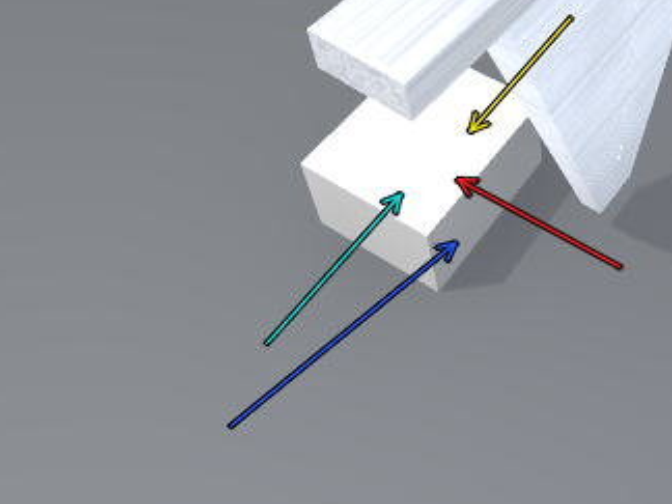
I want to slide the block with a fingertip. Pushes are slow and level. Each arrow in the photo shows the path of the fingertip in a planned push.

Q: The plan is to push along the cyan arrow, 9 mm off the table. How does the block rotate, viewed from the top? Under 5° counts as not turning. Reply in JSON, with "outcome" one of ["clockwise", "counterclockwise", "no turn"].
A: {"outcome": "no turn"}
